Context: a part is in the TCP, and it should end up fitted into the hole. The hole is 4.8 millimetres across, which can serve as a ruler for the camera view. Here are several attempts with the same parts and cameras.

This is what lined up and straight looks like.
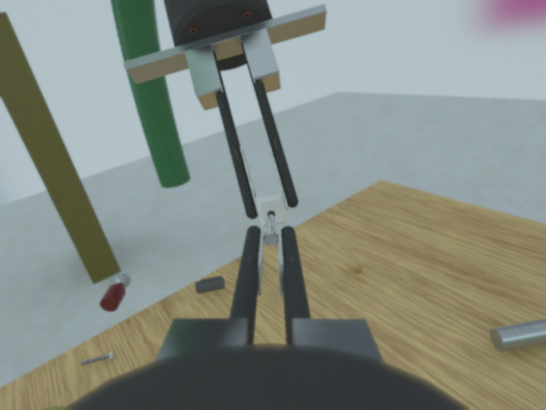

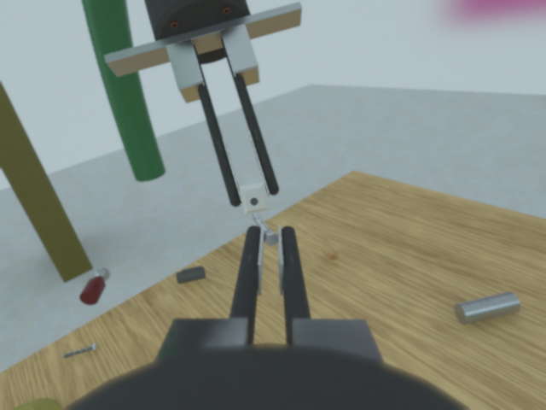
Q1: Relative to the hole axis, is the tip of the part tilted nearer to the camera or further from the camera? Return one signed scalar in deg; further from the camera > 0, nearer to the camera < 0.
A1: -4

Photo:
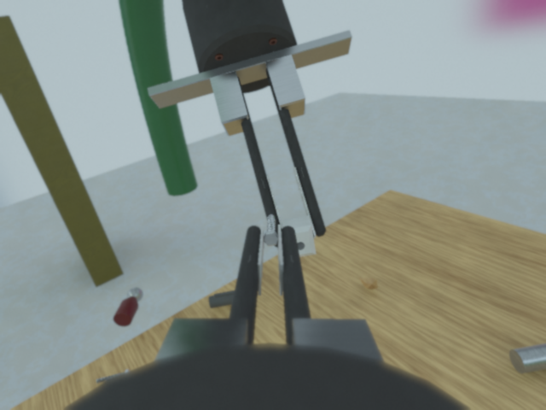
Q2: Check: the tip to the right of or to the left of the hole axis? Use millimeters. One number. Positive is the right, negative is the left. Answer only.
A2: -13.9
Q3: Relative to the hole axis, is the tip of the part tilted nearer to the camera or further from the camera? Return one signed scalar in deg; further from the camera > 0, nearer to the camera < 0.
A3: 0

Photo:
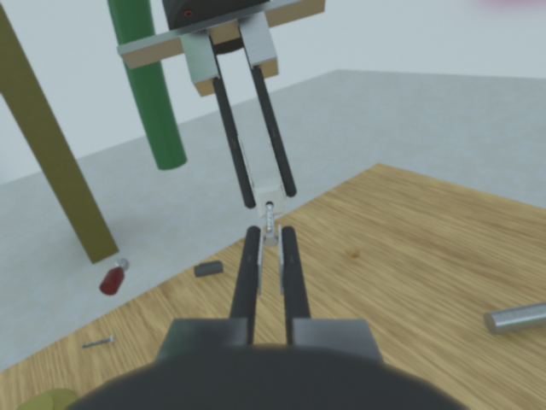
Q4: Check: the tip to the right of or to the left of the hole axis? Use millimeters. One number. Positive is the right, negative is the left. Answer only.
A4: -0.2
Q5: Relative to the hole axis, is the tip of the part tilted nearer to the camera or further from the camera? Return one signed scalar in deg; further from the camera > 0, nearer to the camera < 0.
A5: -10

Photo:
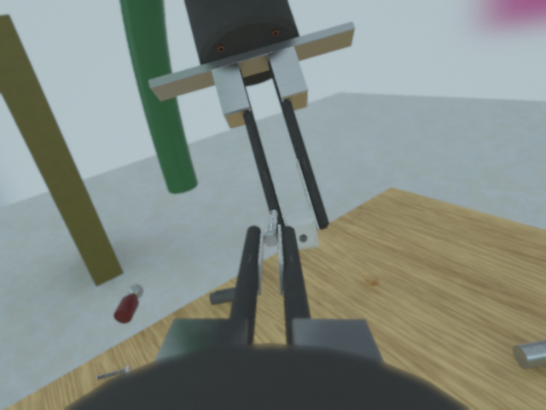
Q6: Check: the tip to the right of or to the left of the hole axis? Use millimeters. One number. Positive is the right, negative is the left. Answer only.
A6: -13.5
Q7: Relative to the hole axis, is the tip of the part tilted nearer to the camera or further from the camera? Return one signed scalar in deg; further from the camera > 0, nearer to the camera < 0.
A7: -6
